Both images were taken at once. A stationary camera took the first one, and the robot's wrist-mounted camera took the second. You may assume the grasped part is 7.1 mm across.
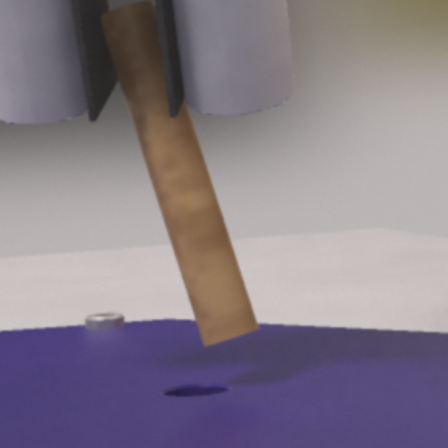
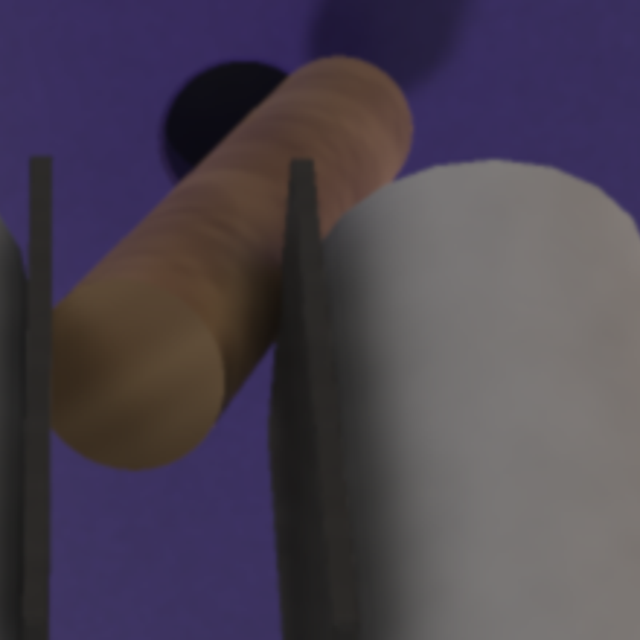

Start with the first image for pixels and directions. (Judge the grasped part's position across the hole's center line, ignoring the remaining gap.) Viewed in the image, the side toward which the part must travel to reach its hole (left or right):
Left
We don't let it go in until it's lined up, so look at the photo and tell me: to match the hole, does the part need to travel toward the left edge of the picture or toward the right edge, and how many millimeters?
Toward the left edge, 5 mm
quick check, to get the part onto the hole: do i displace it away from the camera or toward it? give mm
toward the camera, 2 mm
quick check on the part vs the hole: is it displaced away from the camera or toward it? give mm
away from the camera, 2 mm
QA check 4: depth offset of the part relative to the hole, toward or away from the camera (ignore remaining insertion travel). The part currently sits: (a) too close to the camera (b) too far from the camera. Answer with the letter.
b
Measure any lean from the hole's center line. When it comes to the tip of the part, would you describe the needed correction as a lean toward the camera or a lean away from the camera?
Away
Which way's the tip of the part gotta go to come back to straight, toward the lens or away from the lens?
Away
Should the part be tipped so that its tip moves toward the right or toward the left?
Its tip should move toward the left.
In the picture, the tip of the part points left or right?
right
